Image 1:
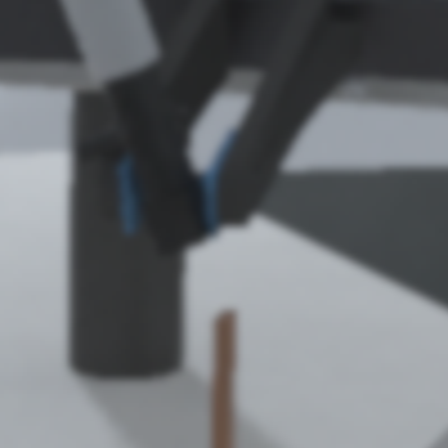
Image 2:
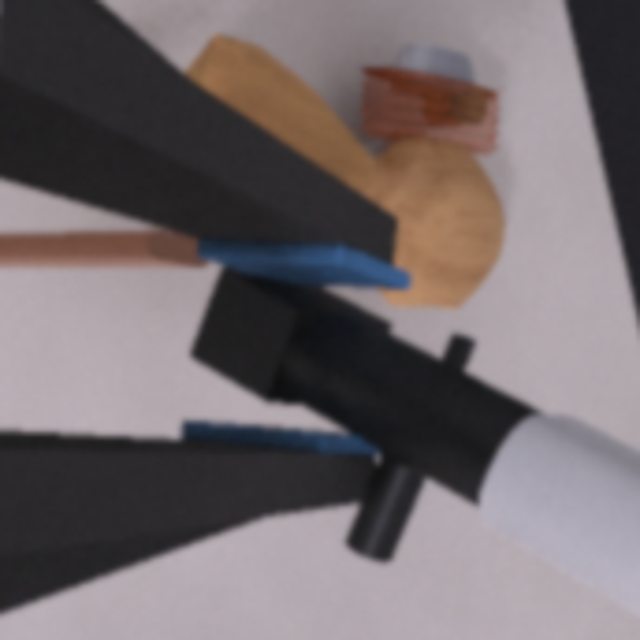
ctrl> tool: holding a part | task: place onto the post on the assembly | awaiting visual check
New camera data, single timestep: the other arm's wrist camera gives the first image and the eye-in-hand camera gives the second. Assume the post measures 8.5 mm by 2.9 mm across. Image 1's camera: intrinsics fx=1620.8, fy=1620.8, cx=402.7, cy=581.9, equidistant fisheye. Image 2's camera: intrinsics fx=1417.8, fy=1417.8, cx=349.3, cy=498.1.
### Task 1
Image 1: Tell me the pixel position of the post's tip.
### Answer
(225, 314)

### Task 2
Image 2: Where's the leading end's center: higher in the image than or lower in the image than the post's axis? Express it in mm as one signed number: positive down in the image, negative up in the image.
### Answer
6.4

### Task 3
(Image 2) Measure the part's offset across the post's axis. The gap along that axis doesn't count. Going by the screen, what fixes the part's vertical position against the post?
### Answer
Bring it higher

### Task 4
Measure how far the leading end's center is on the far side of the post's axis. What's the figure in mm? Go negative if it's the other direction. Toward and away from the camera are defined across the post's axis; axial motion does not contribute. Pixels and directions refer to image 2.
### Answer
-2.4

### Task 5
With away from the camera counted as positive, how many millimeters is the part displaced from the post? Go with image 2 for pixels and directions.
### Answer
-2.4 mm

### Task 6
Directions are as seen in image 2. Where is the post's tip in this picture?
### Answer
(180, 249)

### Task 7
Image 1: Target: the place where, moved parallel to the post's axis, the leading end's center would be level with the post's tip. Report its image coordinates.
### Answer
(190, 309)

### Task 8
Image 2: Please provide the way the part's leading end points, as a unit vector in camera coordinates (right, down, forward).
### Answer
[-0.74, -0.45, 0.50]

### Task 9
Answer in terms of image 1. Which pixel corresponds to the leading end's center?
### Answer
(192, 239)

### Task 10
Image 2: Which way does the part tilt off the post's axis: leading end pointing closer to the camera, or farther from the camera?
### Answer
Closer

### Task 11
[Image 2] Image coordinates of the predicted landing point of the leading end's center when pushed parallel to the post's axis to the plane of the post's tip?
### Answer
(162, 315)

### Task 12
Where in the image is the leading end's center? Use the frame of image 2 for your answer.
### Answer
(253, 318)

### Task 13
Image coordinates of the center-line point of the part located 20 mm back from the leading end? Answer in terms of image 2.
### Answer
(421, 410)

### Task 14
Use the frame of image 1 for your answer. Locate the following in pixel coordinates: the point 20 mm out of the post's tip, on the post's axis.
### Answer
(228, 200)

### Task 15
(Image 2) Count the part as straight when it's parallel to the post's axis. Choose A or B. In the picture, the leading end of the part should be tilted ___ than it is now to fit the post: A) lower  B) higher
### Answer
A

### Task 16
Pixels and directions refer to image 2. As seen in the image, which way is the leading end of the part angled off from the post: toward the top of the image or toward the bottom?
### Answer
top

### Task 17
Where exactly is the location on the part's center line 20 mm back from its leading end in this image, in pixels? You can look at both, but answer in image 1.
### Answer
(151, 132)

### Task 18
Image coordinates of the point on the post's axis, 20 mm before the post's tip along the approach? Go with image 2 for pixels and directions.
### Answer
(333, 247)
